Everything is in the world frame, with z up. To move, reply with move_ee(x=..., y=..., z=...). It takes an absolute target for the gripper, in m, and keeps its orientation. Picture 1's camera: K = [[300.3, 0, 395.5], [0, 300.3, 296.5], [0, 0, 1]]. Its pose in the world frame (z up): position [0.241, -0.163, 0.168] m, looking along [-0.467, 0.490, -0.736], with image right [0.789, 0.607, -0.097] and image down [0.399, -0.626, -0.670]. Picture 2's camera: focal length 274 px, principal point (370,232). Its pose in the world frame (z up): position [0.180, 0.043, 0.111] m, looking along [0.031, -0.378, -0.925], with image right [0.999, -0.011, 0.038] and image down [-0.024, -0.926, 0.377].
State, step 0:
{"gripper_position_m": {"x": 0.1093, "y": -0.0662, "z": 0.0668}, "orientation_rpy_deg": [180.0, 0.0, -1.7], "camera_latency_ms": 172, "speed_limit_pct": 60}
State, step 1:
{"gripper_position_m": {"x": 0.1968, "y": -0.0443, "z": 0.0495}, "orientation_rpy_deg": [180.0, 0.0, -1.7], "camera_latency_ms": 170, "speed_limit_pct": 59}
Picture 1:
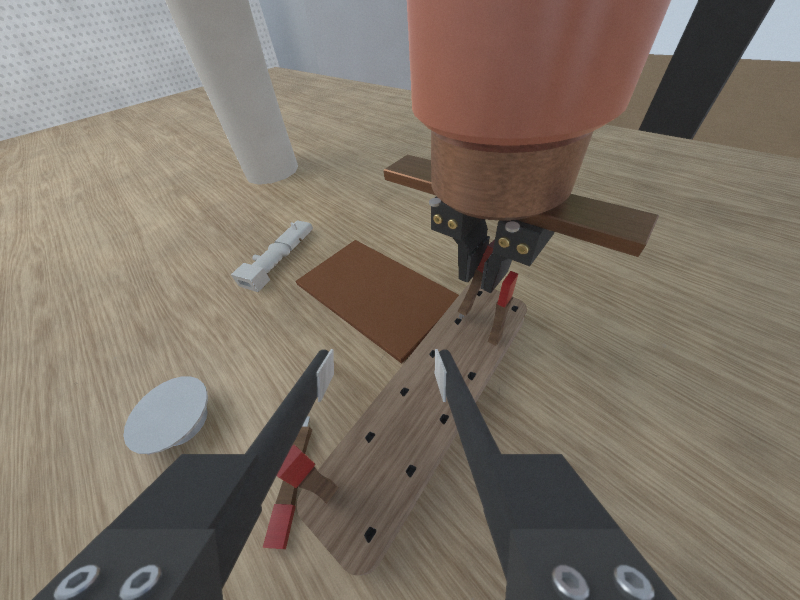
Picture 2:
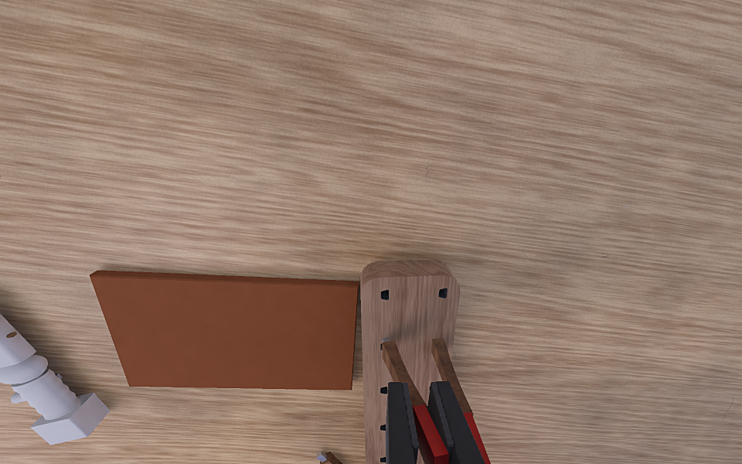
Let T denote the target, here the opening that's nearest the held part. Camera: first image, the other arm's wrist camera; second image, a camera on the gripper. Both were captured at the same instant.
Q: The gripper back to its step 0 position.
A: move_ee(x=0.1093, y=-0.0662, z=0.0668)
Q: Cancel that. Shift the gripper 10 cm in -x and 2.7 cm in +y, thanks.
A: move_ee(x=0.0968, y=-0.0173, z=0.0495)
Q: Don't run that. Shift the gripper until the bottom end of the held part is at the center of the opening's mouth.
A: move_ee(x=0.1965, y=-0.0481, z=0.0488)
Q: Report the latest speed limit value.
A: 59%
